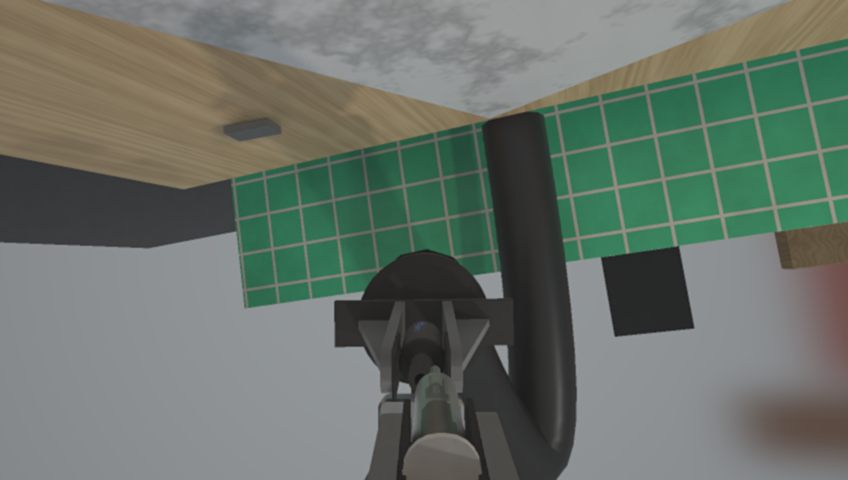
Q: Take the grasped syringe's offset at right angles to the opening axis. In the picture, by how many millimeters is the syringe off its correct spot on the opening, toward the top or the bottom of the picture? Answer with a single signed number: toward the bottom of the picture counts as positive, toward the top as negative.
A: -6 mm

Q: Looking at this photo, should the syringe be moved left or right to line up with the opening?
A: It should be moved left.

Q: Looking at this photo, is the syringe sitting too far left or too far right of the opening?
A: It's sitting too far right.
